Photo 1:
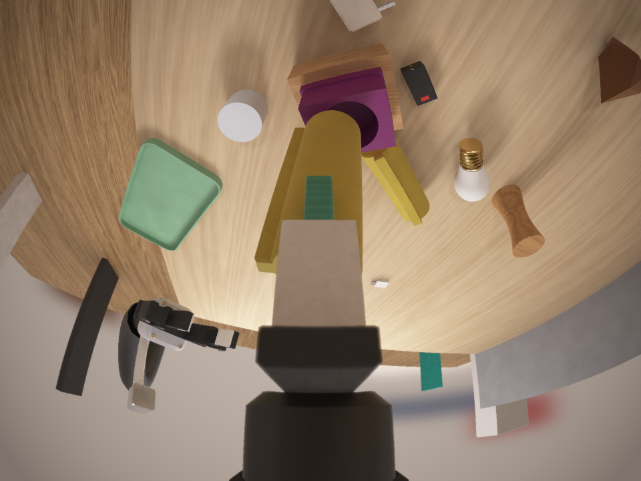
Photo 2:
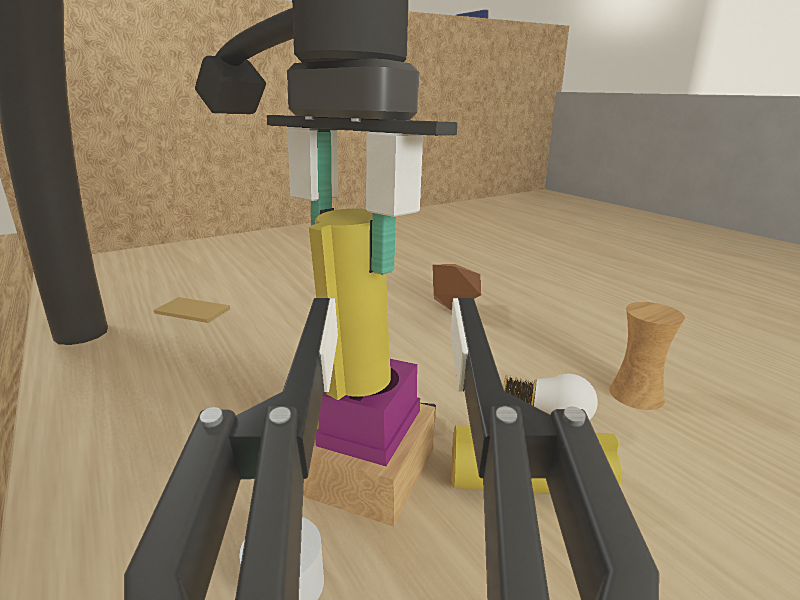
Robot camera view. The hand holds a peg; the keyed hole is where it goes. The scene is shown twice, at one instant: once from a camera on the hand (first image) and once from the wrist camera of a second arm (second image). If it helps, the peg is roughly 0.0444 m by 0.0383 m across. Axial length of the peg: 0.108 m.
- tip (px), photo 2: [361, 380]

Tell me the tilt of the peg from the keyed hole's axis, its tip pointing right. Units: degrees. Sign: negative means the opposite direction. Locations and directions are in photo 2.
2

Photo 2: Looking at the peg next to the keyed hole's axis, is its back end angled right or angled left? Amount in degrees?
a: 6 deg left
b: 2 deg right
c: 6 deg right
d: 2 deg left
d
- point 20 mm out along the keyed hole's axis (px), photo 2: [369, 352]

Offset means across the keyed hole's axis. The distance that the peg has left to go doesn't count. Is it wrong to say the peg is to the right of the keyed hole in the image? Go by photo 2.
Yes
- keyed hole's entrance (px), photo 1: [349, 126]
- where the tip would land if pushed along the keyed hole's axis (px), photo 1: [332, 130]
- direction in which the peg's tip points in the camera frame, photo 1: [0.09, -0.79, 0.61]
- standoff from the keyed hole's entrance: 5.8 mm

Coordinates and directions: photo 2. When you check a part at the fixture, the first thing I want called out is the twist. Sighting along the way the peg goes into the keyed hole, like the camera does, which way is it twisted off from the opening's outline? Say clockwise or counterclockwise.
clockwise

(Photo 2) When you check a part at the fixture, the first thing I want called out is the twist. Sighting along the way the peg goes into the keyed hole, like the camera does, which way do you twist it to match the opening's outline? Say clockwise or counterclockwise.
counterclockwise
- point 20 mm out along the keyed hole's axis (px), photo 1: [350, 142]
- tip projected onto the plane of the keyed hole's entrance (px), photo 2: [361, 387]

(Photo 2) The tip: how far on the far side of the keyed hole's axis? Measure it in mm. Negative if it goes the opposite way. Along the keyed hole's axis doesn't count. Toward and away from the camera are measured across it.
-10.8
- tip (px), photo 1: [332, 134]
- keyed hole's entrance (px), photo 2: [369, 378]
